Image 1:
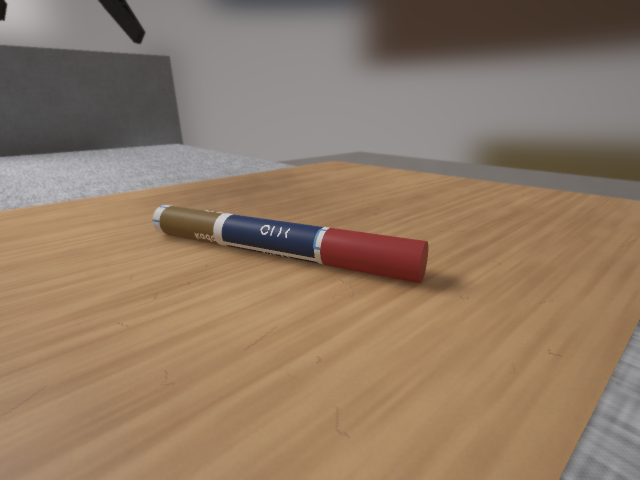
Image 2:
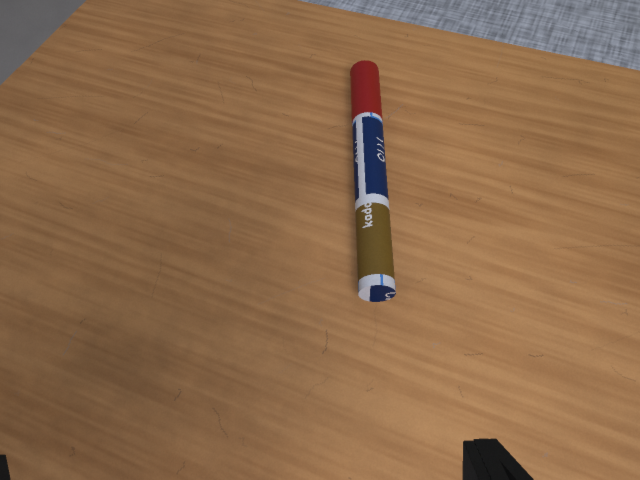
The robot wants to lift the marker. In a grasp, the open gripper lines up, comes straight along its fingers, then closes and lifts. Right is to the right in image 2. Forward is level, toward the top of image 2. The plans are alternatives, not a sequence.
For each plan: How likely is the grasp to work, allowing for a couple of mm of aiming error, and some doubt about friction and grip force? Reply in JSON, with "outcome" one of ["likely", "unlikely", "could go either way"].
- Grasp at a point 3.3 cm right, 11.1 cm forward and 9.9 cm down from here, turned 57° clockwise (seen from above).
{"outcome": "unlikely"}
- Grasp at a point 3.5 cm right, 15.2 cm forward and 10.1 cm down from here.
{"outcome": "could go either way"}
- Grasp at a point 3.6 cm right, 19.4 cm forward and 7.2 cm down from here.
{"outcome": "unlikely"}
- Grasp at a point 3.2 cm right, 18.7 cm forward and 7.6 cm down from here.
{"outcome": "unlikely"}
